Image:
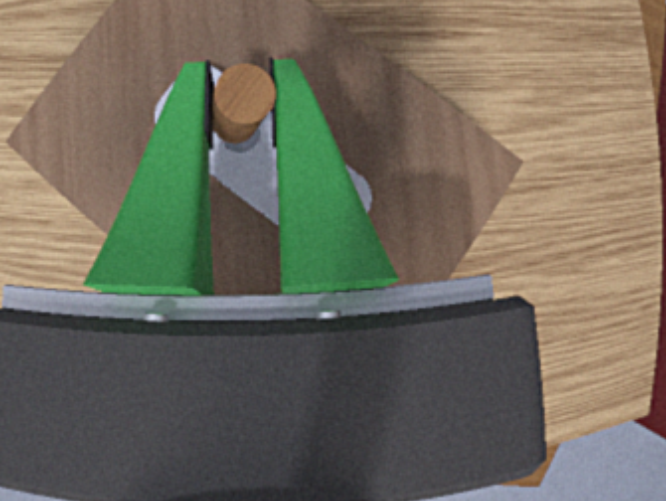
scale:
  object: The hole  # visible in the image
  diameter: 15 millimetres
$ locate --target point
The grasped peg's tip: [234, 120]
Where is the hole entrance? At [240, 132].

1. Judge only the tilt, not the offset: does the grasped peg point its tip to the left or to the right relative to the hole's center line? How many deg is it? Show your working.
Tip at [234, 120]
30 mm back along its center line: [242, 100]
If it were straight, that would be at [226, 106]
The difference has a component of 15.4 px to the right
At about 4.1 px/mm, that's 15.4 / 4.1 = 3.8 mm
Its tail end leans asin(3.8 / 30) = 7° that way, so its tip points to the left
Final answer: left, 7°
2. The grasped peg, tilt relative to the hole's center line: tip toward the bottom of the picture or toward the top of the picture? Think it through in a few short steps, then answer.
Tip at [234, 120]
30 mm back along its center line: [242, 100]
If it were straight, that would be at [226, 106]
The difference has a component of 6.2 px toward the top of the picture
At about 4.06 px/mm, that's 6.2 / 4.06 = 1.5 mm
Its tail end leans asin(1.5 / 30) = 3° that way, so its tip points toward the bottom of the picture
Final answer: down
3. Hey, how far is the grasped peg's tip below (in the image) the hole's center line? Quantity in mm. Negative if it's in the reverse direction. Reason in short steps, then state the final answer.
Tip at [234, 120], hole at [240, 132]
Gap along the axis ≈ 37.4 mm
Pushed straight in, it lands at [241, 131]
Its miss has a component of 0.5 px toward the top of the picture
Scale that way ≈ 2.7 px/mm
Offset = 0.5 / 2.7 = 0.2 mm
Final answer: -0.2
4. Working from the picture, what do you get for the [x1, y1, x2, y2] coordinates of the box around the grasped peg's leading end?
[211, 97, 257, 143]
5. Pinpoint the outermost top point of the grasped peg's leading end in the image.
[234, 97]
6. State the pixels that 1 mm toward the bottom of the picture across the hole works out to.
2.7
